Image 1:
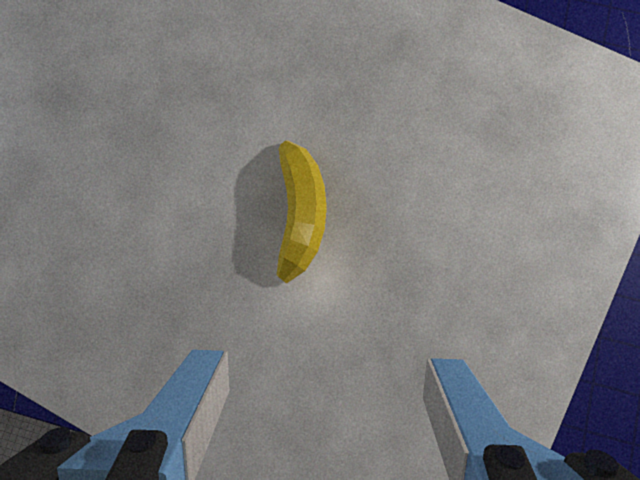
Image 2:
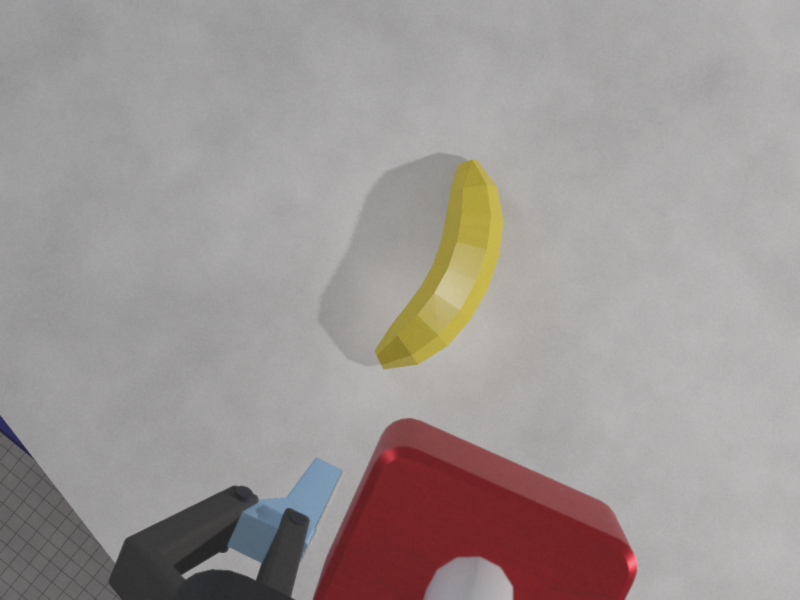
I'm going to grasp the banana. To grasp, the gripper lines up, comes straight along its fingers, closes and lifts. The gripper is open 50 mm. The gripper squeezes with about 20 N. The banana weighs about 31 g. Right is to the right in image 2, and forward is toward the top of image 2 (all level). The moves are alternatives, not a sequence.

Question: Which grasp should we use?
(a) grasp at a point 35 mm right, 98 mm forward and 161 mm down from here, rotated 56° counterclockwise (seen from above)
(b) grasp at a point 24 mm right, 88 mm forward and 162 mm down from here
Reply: (b)

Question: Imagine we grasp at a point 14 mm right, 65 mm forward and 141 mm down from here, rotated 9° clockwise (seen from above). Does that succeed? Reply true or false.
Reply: false

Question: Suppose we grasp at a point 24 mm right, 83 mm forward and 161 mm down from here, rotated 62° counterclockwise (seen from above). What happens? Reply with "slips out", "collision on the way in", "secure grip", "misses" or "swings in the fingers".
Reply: collision on the way in

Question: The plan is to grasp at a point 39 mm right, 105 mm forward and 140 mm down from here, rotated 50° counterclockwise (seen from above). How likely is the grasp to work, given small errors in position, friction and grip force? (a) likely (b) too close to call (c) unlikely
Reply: c

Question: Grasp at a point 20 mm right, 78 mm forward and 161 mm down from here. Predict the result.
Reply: It's held firmly, and lifts cleanly.

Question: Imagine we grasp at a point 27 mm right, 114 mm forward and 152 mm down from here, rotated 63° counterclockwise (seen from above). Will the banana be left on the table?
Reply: Yes.

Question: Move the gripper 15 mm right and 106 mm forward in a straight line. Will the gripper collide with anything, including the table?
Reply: No

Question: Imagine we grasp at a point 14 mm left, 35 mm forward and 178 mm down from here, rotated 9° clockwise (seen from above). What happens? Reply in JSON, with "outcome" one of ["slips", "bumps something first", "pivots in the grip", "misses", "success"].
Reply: {"outcome": "bumps something first"}

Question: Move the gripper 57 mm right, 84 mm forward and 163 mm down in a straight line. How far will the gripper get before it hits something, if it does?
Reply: About 169 mm

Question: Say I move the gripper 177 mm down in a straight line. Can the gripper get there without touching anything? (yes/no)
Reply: no

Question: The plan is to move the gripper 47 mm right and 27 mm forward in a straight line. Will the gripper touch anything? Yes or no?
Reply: No

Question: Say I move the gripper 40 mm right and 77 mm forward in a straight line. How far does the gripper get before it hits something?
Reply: All the way
